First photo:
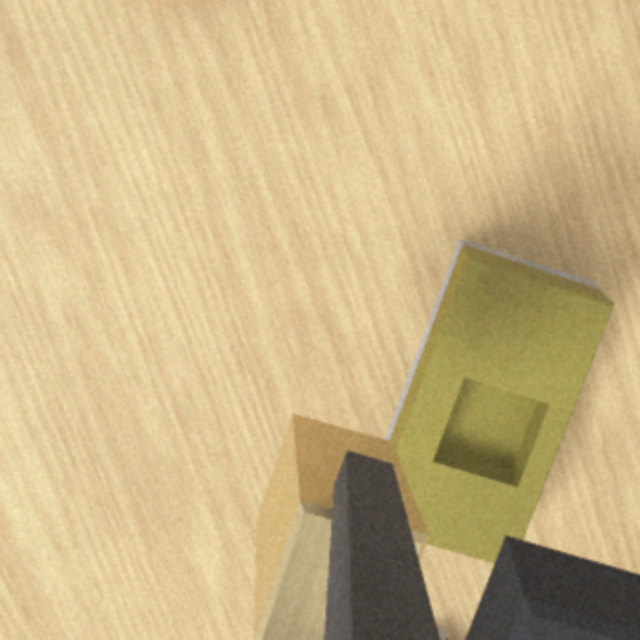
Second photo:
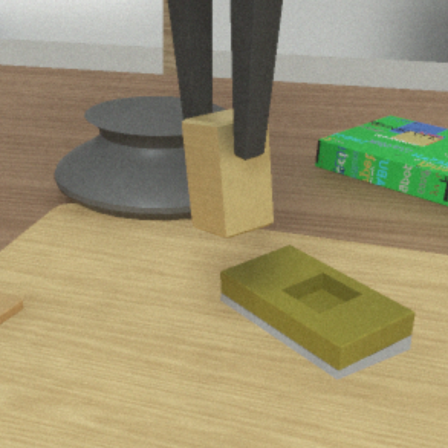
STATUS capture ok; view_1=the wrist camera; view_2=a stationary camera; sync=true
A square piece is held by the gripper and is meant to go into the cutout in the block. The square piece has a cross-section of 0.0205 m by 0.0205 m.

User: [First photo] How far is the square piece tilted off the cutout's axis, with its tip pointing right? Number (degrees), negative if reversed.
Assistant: -7
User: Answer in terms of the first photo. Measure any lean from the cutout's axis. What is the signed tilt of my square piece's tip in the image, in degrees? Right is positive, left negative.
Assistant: -7°
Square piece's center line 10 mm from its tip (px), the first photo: (328, 501)
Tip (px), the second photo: (232, 226)
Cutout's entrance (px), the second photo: (321, 292)
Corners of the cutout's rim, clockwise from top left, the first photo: (464, 377), (549, 404), (517, 487), (432, 461)
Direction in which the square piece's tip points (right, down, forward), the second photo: [0.11, 0.89, 0.45]
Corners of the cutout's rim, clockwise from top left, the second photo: (281, 290), (323, 272), (362, 294), (319, 313)
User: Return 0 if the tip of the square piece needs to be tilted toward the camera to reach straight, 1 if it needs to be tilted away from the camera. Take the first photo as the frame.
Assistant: 0
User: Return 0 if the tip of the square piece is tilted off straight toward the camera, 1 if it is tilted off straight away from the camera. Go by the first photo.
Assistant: 1
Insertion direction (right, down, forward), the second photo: [0.05, 0.81, 0.59]
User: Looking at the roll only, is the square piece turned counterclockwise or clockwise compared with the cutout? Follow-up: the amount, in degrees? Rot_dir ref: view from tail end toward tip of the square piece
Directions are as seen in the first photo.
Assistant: 0°
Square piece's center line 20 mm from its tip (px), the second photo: (228, 170)
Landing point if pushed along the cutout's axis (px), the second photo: (234, 327)
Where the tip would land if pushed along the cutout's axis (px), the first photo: (328, 376)
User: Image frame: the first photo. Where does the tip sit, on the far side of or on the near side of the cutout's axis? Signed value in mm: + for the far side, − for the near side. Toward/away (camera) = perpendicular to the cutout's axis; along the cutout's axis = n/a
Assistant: -23
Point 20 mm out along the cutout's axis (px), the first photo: (507, 479)
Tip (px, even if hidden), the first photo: (324, 477)
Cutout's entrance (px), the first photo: (491, 433)
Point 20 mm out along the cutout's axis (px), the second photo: (324, 248)
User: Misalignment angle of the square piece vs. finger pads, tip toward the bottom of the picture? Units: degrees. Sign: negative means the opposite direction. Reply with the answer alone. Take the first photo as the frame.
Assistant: 10
